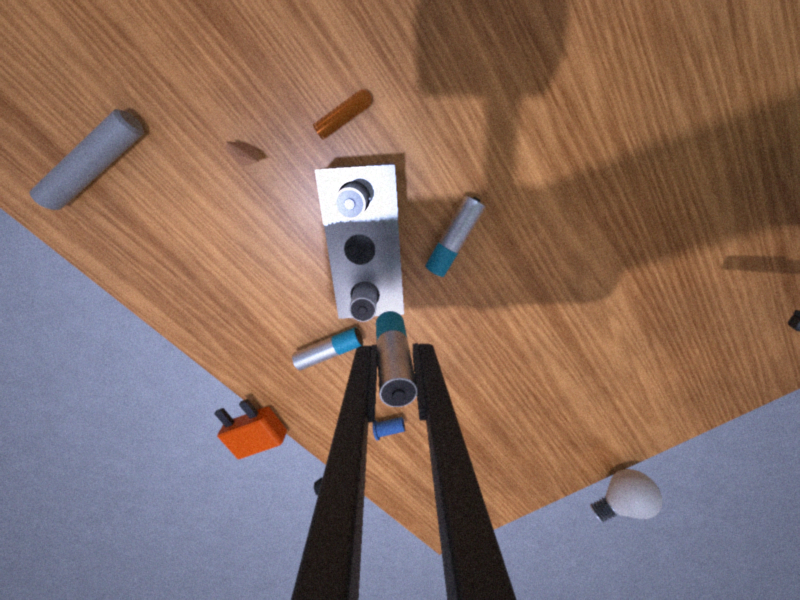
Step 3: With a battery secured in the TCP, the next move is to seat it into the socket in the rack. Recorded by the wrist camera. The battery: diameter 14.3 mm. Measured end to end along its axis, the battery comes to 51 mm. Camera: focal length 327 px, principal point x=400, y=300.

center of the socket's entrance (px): x=359, y=249
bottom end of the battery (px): x=389, y=323
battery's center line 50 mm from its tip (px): x=398, y=393
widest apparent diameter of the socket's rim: 32 px
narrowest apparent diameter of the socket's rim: 30 px
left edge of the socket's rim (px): x=344, y=248
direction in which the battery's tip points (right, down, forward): [-0.09, -0.46, 0.88]
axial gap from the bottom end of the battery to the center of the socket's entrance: 29 mm
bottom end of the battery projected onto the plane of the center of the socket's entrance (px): x=389, y=298
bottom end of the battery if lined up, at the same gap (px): x=354, y=267

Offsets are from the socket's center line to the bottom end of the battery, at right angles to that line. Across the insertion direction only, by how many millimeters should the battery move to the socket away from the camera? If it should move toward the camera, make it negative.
-27 mm

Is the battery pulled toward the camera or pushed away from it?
pushed

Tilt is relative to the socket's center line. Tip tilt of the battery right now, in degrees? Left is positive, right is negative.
+4°

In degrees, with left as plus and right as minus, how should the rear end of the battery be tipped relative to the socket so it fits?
+4°
